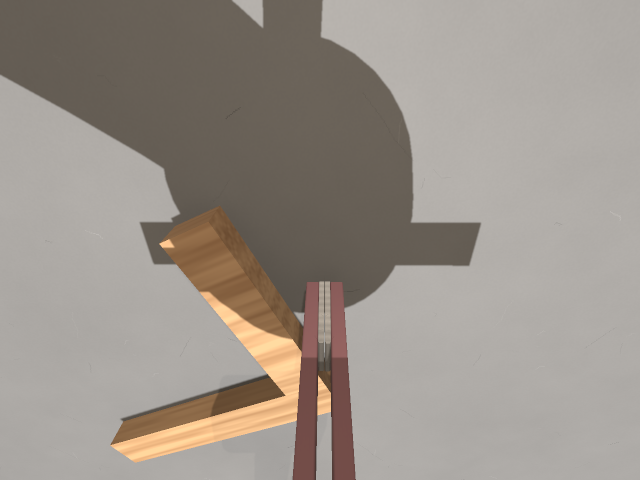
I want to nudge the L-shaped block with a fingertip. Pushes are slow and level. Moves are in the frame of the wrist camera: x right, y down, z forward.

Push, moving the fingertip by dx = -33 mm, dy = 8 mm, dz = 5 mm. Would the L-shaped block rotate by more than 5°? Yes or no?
Yes

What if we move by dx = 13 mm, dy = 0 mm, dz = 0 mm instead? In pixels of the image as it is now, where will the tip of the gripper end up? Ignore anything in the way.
(359, 295)
